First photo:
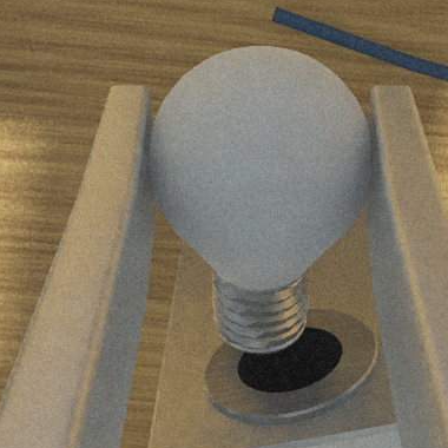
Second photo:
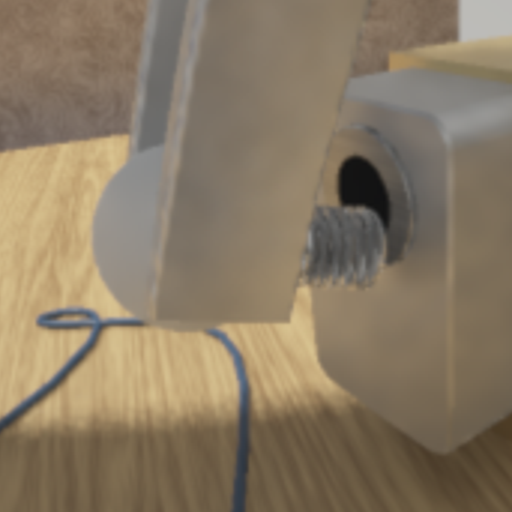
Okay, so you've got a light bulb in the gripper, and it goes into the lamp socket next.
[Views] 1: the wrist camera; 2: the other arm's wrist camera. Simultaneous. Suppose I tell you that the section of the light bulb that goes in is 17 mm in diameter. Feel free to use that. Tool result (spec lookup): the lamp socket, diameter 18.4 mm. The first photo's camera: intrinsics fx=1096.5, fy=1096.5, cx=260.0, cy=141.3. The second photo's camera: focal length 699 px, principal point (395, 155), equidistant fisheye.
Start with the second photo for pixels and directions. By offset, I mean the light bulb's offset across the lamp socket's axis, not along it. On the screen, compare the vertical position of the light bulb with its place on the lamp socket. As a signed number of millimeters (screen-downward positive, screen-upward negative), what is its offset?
+10.3 mm
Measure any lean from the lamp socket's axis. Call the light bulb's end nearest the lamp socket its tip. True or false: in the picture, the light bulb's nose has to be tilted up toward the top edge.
True
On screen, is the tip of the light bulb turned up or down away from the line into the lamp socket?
down
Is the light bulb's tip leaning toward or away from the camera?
It's leaning toward the camera.
